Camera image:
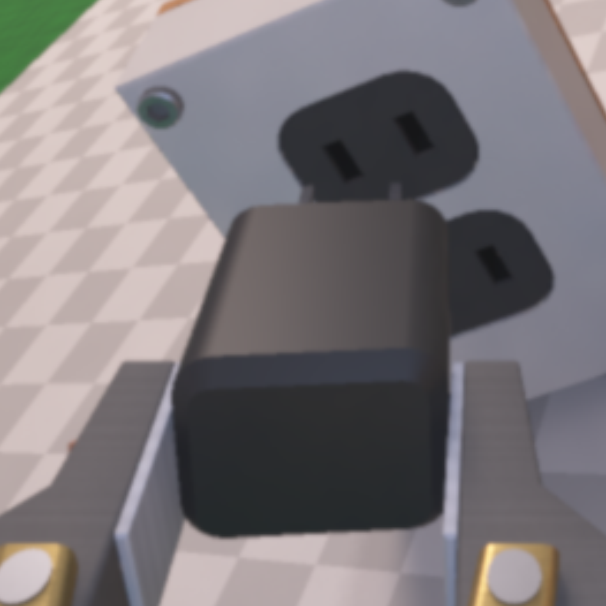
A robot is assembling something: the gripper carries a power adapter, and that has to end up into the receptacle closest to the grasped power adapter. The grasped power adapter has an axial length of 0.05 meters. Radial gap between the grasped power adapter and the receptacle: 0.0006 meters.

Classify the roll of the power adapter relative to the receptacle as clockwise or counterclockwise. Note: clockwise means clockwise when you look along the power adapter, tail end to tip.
Clockwise

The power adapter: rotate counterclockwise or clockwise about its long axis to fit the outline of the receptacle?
Counterclockwise

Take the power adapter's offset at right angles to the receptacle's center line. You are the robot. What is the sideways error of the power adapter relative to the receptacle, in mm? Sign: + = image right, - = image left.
-2.4 mm

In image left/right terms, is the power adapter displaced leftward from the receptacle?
Yes

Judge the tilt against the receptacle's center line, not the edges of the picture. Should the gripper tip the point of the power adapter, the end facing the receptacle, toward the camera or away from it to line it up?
Toward the camera

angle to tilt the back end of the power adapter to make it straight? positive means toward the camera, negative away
-10.8°

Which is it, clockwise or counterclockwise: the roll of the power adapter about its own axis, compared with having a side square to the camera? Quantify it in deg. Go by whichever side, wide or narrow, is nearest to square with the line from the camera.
Counterclockwise, 10.3°
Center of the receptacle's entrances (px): (378, 148)
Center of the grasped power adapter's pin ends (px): (352, 202)
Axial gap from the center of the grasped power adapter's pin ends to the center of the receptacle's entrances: 13.1 mm
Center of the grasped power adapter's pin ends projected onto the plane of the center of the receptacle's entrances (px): (363, 146)
